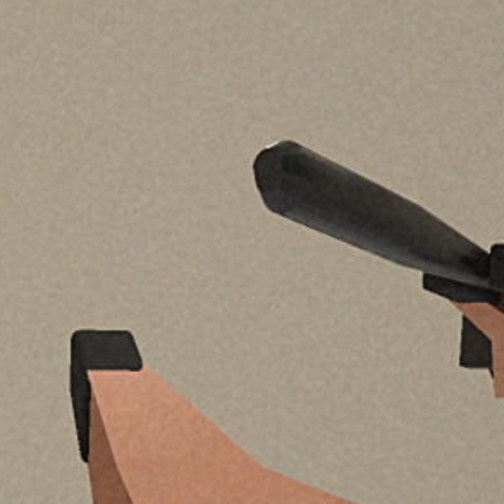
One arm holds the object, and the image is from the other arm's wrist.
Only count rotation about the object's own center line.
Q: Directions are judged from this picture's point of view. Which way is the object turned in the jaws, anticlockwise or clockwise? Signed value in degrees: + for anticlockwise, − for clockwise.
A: +17

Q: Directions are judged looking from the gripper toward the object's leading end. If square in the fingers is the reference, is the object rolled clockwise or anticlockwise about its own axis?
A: clockwise

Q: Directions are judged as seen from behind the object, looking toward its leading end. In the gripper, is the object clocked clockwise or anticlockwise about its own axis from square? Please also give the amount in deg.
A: clockwise, 17 degrees
